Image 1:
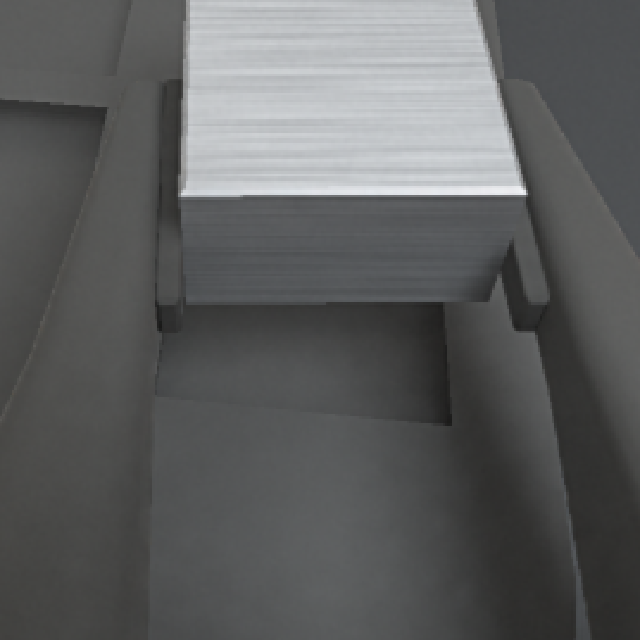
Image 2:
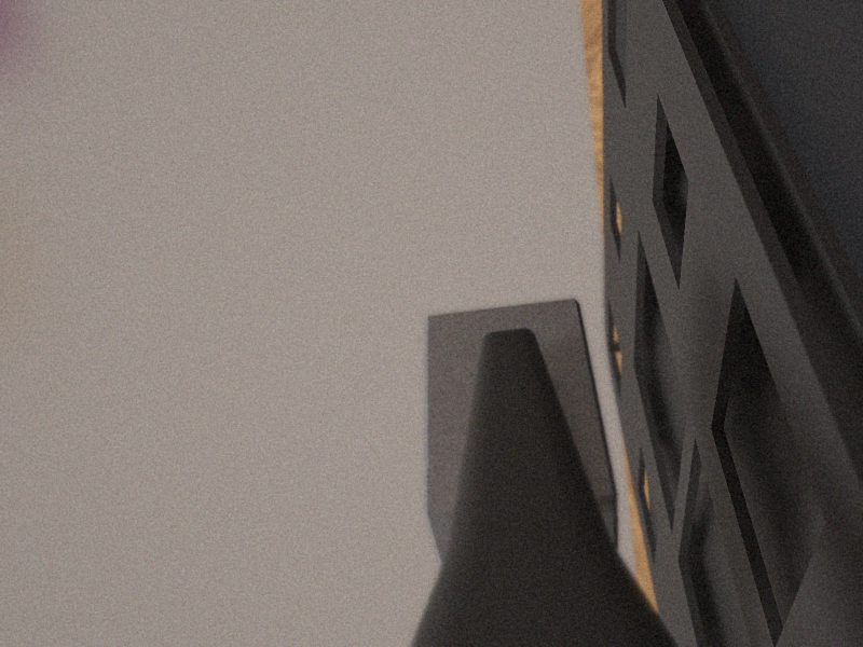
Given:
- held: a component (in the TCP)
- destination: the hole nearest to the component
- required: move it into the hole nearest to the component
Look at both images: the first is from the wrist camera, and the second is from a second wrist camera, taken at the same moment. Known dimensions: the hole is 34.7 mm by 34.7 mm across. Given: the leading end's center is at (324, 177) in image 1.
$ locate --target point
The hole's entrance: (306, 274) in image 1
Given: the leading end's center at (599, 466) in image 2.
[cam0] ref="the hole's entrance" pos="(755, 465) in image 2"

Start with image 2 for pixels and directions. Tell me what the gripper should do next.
Twist the component 6° clockwise, as seen from its back end. Shift the component 1.8 mm down in the image. Then guide it straight in.
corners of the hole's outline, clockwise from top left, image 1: (188, 152), (434, 172), (452, 426), (153, 396)
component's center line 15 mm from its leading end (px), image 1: (334, 95)
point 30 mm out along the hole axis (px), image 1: (321, 132)
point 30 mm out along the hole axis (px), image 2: (522, 487)
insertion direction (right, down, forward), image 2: [0.99, -0.12, -0.11]
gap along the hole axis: 19.6 mm
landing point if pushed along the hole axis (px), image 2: (753, 451)
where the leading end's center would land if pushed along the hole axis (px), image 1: (314, 265)
